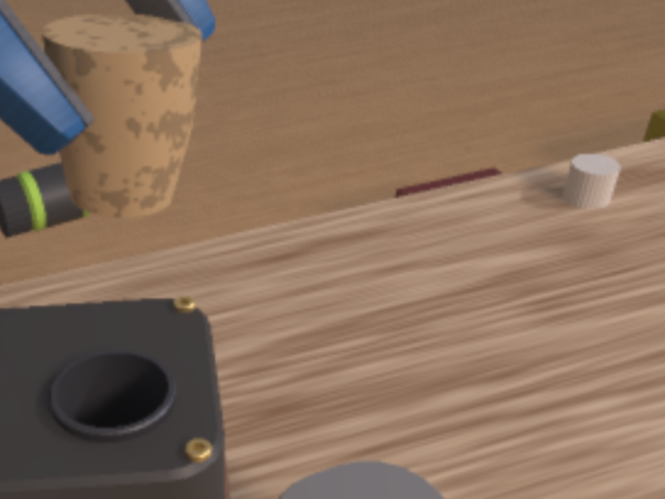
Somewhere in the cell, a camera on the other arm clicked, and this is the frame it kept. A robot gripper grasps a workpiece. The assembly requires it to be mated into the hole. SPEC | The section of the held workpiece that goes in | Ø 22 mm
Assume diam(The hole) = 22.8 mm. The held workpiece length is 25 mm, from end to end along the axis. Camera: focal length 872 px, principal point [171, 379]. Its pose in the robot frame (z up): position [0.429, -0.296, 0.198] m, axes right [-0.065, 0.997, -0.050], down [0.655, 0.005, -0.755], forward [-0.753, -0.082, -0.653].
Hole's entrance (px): [112, 388]
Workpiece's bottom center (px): [121, 196]
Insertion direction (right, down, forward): [0.05, 0.76, 0.65]
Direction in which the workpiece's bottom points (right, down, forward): [-0.04, 0.82, 0.57]
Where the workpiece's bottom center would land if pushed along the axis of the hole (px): [141, 403]
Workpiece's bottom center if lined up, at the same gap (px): [86, 184]
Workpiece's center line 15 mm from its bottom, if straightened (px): [113, 107]

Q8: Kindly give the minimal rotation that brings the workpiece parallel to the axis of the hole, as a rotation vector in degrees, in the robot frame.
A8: [5, 6, 0]

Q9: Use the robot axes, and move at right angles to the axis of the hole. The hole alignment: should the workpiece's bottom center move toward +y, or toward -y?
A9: -y

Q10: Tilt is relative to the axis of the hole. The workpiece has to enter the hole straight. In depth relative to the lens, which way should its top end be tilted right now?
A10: Toward the lens

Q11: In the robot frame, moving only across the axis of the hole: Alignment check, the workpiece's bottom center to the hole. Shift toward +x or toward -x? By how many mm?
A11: -x, 4.2 mm

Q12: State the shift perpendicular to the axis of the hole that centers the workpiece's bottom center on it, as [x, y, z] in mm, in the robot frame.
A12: [-4.2, -6.4, 0.0]

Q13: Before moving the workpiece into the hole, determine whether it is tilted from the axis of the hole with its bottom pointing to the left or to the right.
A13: Left

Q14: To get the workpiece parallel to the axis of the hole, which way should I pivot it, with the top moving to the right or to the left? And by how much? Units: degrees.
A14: Left, 6°

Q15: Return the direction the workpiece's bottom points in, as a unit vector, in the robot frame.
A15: [0.11, -0.08, -0.99]

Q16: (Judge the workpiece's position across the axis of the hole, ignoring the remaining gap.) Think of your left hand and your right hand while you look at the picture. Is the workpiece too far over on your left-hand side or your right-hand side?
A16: It's too far over on the right-hand side.

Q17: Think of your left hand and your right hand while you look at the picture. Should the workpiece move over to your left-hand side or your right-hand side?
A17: It should move over to the left-hand side.

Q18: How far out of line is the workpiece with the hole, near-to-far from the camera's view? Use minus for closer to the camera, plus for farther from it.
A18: -5.3 mm

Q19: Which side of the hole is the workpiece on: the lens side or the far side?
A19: the lens side
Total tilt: 8°
